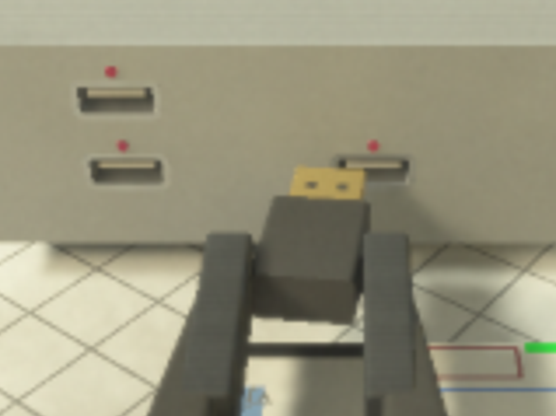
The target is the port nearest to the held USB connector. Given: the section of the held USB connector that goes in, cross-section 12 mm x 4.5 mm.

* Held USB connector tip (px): (331, 178)
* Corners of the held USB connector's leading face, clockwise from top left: (296, 165), (365, 169), (365, 191), (297, 187)
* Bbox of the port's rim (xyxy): [337, 159, 409, 184]
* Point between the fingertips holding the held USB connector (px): (308, 262)
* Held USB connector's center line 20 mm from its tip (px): (315, 247)
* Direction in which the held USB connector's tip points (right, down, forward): [0.11, -0.62, 0.78]
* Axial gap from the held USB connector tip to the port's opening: 4 mm
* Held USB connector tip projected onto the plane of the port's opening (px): (331, 164)
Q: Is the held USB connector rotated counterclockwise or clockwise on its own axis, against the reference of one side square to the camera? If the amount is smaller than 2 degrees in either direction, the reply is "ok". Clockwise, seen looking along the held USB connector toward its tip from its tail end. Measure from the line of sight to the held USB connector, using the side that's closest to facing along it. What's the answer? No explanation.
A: Counterclockwise
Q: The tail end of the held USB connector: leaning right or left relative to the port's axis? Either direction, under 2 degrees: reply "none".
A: Left
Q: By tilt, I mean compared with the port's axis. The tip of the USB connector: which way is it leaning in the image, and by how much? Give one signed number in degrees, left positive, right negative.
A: -6°
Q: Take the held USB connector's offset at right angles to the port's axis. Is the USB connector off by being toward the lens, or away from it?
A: Toward the lens, 1 mm.
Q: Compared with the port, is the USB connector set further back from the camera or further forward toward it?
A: Further forward
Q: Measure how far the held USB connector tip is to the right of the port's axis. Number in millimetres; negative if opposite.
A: -7
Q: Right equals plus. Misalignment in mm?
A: -7 mm
